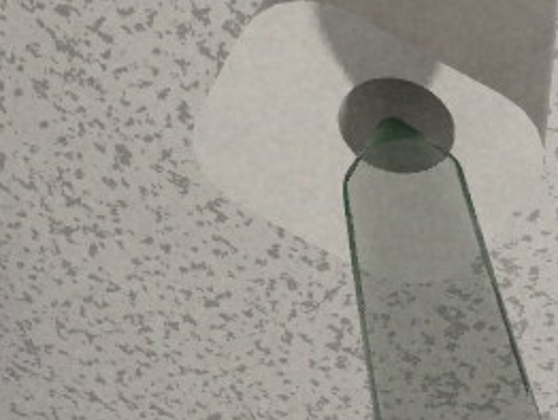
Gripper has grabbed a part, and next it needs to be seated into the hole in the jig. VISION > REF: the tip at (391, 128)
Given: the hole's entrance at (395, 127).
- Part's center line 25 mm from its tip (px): (414, 238)
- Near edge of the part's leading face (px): (395, 116)
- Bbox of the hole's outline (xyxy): [338, 77, 454, 173]
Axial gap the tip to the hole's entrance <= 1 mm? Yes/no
Yes
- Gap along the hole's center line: 0.7 mm
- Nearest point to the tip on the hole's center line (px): (395, 130)
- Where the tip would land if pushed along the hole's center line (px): (392, 125)
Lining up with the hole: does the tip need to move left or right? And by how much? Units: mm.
0.5 mm right
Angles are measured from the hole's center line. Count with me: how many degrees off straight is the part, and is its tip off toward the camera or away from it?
6 degrees, away from the camera.
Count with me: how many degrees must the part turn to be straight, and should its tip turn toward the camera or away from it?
6 degrees, toward the camera.
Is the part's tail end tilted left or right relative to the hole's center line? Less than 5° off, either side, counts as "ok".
Right
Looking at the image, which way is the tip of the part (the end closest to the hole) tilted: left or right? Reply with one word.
left
